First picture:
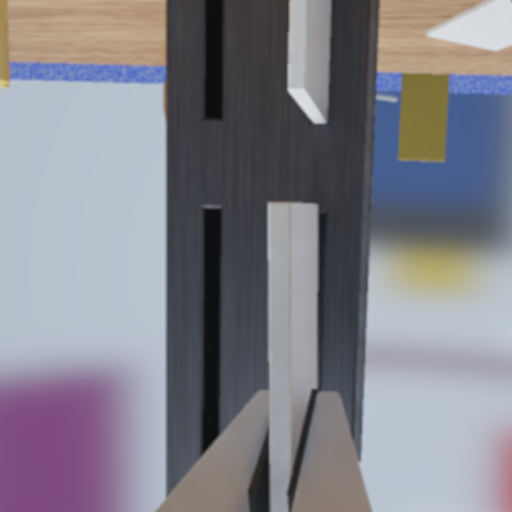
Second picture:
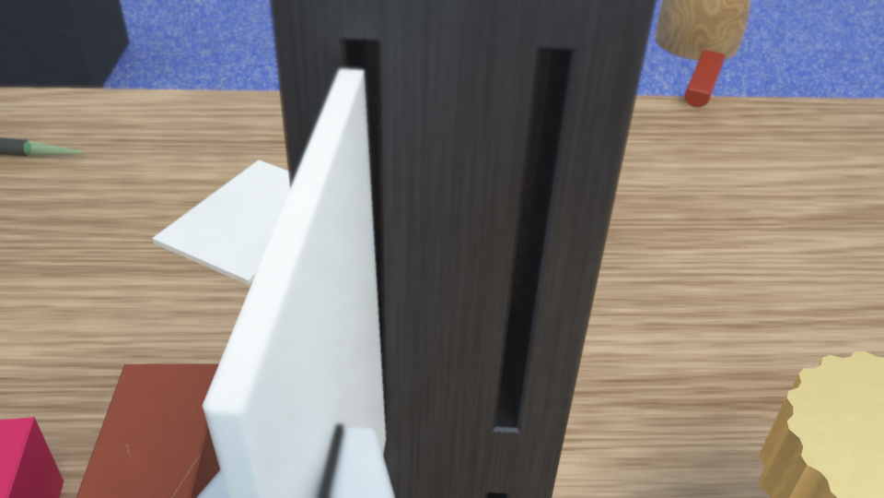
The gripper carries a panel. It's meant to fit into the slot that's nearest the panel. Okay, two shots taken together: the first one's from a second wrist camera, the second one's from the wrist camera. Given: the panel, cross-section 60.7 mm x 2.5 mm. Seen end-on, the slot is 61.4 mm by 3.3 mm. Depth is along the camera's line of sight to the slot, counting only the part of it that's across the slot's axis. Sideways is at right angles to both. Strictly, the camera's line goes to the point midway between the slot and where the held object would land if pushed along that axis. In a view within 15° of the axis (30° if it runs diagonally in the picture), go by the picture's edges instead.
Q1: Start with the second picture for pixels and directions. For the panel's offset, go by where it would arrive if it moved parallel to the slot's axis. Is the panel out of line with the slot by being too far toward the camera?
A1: No
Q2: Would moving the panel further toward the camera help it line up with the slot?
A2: Yes
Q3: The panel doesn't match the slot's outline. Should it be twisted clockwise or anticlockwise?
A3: clockwise
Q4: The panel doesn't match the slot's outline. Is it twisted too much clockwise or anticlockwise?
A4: anticlockwise
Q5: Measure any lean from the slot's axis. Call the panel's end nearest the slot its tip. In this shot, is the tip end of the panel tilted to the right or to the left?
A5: It's tilted to the right.
